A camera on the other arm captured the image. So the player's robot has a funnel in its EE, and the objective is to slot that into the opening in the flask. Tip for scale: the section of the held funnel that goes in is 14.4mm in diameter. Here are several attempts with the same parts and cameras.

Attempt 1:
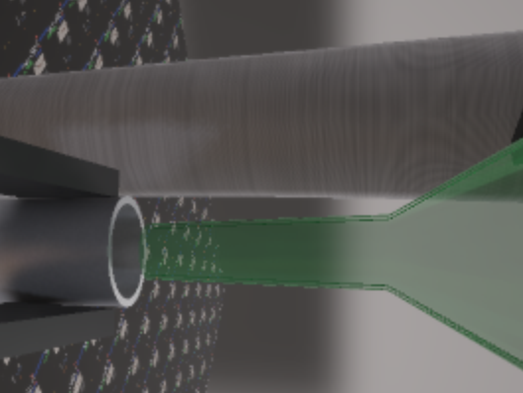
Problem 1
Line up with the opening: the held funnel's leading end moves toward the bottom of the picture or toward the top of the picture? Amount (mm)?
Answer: 0.0 mm
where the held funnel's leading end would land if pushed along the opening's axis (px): (128, 251)
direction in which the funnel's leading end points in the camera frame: [-0.96, -0.02, 0.29]

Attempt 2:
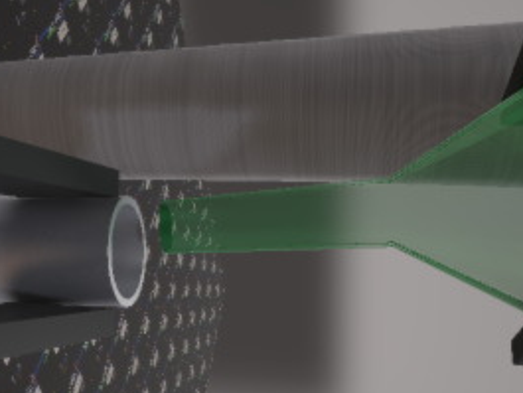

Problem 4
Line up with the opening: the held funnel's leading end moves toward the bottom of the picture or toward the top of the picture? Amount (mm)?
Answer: down, 5.1 mm
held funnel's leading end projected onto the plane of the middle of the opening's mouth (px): (141, 227)
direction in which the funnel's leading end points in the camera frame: [-0.98, 0.05, 0.20]

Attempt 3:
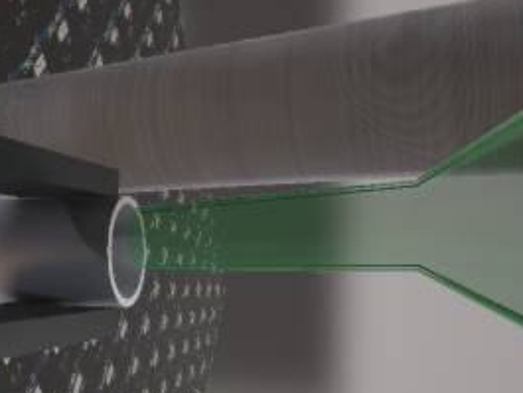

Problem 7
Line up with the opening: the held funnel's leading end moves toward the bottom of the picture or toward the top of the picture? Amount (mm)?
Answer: down, 2.5 mm
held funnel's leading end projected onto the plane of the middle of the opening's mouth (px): (98, 238)
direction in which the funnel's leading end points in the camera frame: [-0.92, 0.02, 0.39]

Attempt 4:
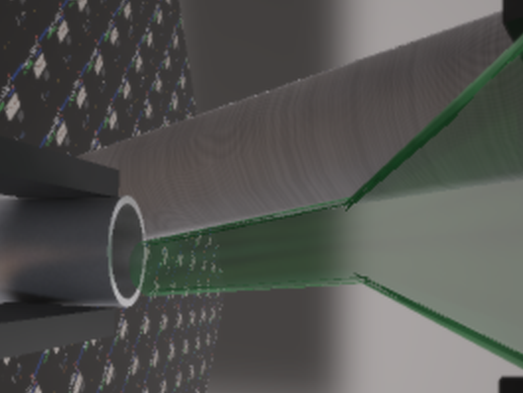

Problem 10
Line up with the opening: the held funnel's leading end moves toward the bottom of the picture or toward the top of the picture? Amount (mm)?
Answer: up, 3.5 mm
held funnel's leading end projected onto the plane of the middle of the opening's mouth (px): (129, 268)
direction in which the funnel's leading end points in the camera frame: [-0.75, 0.08, 0.66]

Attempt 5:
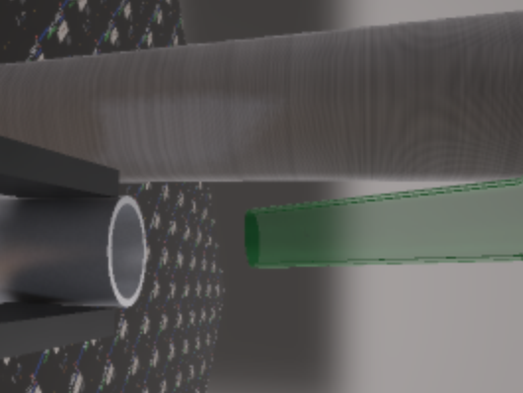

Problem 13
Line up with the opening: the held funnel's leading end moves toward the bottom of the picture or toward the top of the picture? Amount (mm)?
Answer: down, 2.6 mm
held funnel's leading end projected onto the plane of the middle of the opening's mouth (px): (125, 238)
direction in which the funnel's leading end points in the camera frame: [-0.95, 0.05, 0.32]

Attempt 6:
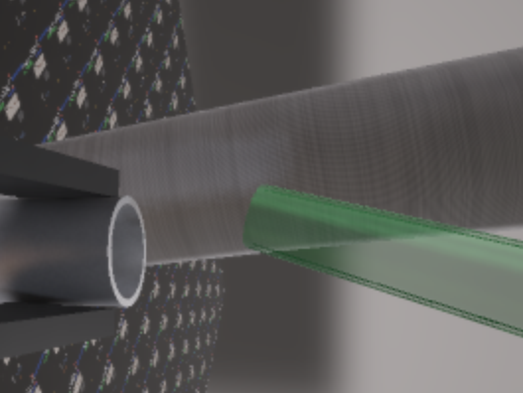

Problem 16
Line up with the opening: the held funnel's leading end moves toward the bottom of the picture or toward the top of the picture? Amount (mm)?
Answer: down, 6.7 mm
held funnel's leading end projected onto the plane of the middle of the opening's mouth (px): (101, 217)
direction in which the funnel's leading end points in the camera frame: [-0.89, -0.29, 0.36]

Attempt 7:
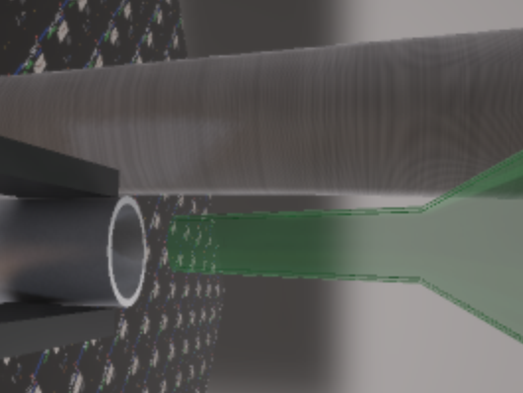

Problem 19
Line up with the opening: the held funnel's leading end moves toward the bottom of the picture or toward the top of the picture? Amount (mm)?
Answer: down, 1.6 mm
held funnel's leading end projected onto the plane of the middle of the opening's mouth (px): (129, 243)
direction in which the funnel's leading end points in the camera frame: [-0.96, -0.02, 0.29]

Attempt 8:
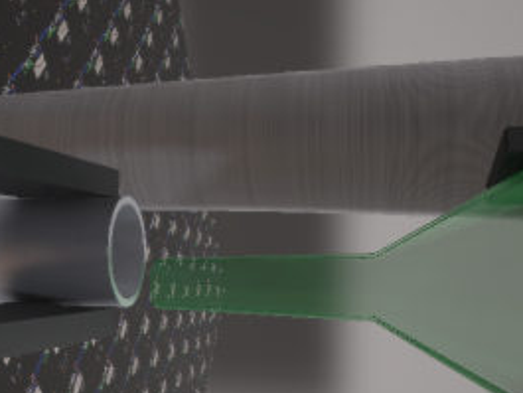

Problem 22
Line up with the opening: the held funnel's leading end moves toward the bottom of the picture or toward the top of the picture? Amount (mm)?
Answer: up, 6.9 mm
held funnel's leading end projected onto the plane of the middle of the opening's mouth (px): (150, 283)
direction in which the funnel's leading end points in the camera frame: [-0.96, -0.02, 0.29]
